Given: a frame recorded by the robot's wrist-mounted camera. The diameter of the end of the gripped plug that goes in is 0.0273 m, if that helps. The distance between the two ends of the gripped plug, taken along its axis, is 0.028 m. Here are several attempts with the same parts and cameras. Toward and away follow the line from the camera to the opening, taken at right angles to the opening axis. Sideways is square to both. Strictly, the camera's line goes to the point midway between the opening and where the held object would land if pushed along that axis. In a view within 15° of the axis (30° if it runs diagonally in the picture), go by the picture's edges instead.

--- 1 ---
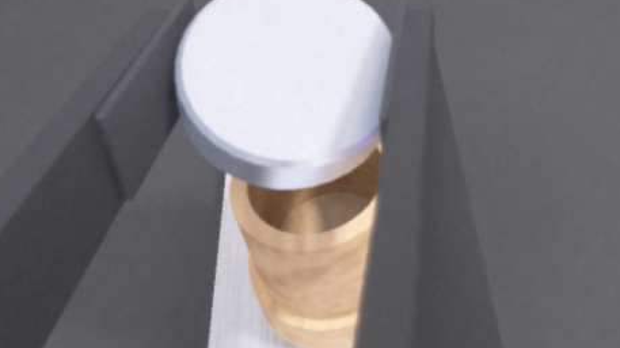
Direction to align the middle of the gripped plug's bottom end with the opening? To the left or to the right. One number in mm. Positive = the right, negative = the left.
4.2

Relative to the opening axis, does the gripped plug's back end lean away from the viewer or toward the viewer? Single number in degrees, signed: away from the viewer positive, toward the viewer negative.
-17

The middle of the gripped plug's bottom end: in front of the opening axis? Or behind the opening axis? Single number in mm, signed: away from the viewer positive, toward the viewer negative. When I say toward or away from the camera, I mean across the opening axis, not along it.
6.6
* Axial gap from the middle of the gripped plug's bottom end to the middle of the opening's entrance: 7.3 mm

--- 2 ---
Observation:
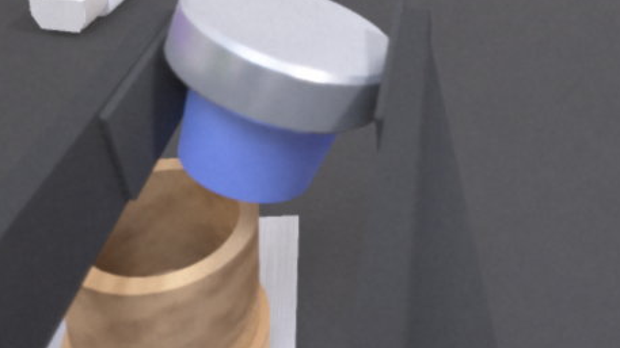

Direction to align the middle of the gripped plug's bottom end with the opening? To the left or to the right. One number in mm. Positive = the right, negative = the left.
-15.1

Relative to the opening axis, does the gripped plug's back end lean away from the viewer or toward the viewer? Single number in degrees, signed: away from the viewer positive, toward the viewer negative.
4
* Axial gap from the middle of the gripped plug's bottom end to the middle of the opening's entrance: 12.5 mm

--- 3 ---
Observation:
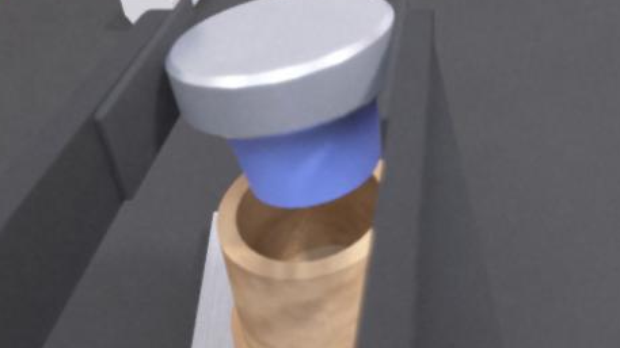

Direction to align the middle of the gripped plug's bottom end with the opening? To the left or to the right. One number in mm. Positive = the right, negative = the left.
-2.1

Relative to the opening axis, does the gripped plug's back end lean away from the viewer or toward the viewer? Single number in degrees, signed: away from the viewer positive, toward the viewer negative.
10
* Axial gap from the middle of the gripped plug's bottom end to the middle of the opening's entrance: 9.5 mm

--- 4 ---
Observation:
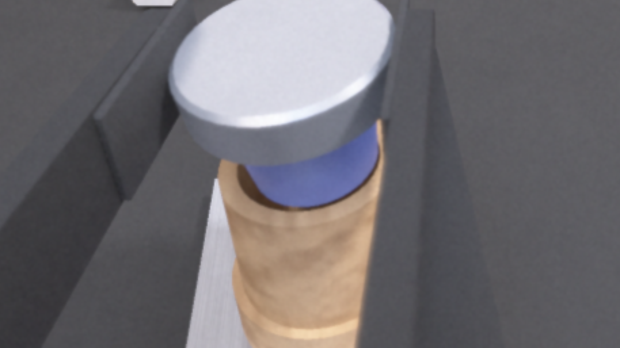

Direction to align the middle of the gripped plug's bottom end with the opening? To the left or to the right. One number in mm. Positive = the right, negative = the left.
-1.3

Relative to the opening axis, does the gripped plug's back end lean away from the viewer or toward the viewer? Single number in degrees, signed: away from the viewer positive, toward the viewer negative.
-4

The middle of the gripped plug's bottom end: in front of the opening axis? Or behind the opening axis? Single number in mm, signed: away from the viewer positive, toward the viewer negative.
-1.5
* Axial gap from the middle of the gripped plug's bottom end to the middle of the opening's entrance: 1.6 mm

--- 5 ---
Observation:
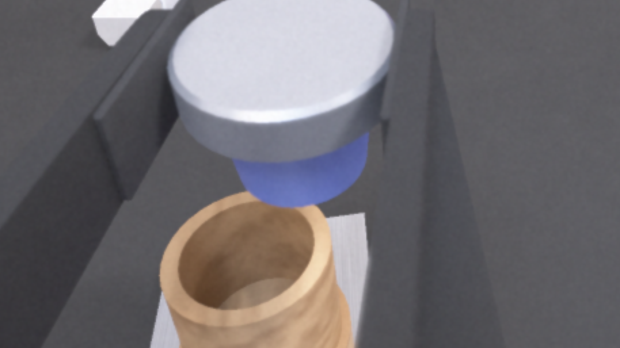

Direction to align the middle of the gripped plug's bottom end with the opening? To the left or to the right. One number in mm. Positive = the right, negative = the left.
-13.9

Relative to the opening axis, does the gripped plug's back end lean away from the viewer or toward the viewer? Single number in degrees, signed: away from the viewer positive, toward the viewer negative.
-2
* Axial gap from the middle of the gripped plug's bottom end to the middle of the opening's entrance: 25.3 mm

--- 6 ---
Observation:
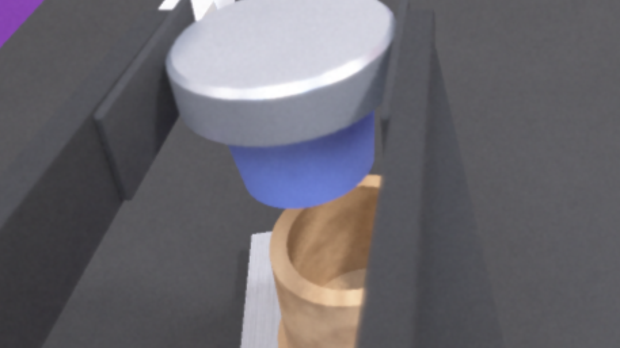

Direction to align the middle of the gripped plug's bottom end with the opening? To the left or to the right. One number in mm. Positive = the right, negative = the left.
6.7

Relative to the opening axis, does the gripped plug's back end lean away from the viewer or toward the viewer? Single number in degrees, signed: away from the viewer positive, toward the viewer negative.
4

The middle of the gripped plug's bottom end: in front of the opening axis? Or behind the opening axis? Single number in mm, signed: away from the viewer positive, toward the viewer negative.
-1.3
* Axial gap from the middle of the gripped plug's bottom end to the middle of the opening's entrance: 21.9 mm

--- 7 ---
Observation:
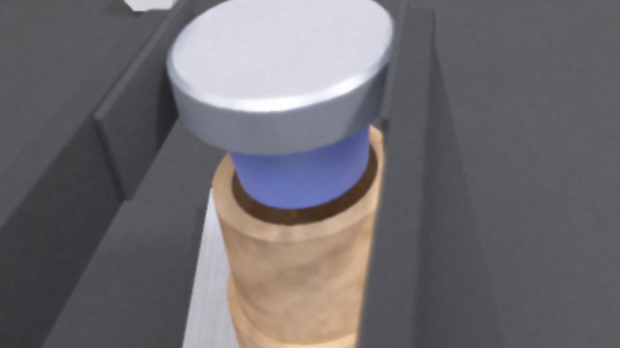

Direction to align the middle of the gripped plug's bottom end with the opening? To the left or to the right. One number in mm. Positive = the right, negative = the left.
0.0

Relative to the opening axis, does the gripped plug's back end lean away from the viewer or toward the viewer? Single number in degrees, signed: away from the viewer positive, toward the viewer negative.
0

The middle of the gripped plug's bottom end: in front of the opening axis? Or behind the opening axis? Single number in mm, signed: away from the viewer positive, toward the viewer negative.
0.0
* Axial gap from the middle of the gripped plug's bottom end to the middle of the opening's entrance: 2.3 mm

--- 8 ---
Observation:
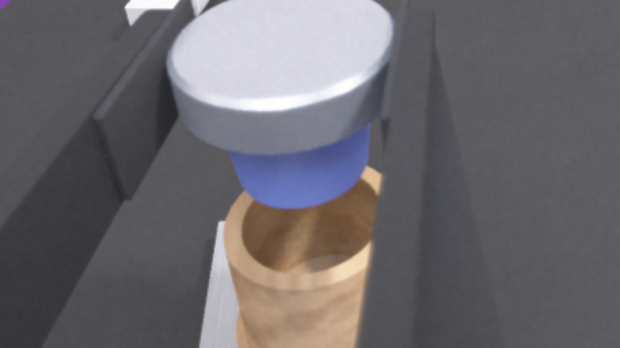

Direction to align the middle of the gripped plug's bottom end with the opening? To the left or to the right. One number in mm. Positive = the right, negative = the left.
-0.1

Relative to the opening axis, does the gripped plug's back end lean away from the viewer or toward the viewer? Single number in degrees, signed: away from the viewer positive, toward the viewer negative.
0

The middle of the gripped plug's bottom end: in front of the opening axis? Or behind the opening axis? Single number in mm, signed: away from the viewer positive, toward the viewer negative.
0.0
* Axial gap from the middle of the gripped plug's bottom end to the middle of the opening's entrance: 14.6 mm
